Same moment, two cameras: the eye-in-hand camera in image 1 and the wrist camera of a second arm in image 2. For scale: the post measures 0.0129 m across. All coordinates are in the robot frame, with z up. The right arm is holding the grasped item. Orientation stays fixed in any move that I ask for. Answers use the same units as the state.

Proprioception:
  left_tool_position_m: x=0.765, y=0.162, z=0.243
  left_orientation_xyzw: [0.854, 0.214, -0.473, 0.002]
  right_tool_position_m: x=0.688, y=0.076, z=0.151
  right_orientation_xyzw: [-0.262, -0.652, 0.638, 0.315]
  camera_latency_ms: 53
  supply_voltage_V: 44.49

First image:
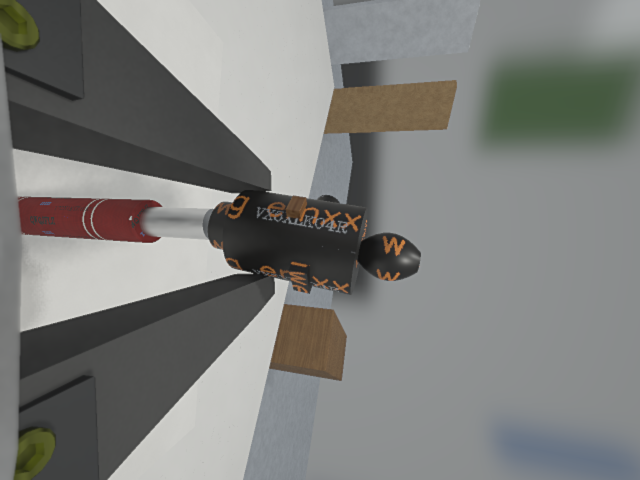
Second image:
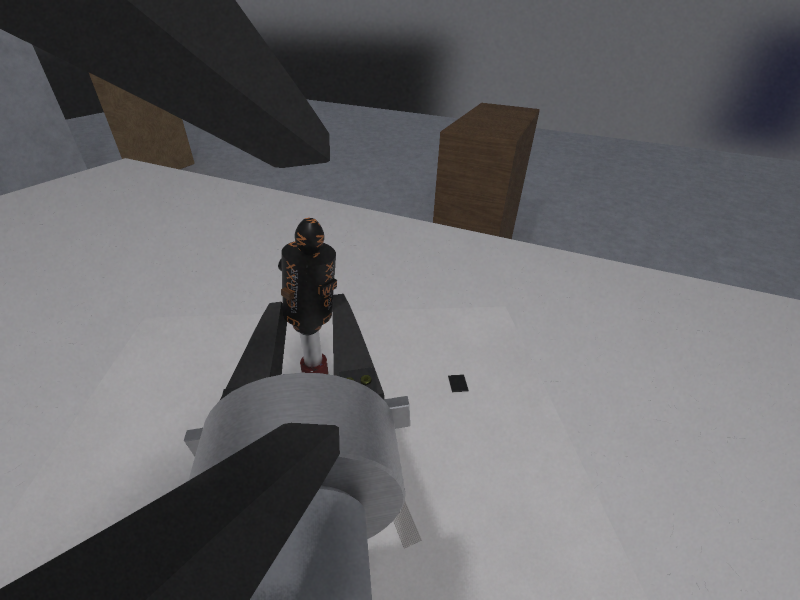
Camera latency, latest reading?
53 ms
